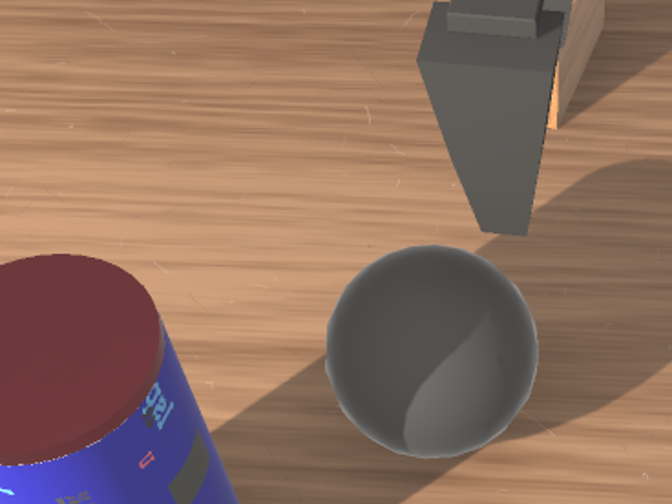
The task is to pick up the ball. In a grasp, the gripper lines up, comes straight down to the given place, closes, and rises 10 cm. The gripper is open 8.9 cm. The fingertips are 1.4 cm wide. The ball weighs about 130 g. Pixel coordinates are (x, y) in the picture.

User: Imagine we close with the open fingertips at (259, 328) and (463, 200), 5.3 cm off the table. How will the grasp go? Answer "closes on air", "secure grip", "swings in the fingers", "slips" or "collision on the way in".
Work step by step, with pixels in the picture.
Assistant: Way in: clear.
The fingers overlap it by 0.7 cm from their tips.
They meet a corner or a slope.
That's too steep for friction to hold.
Answer: slips
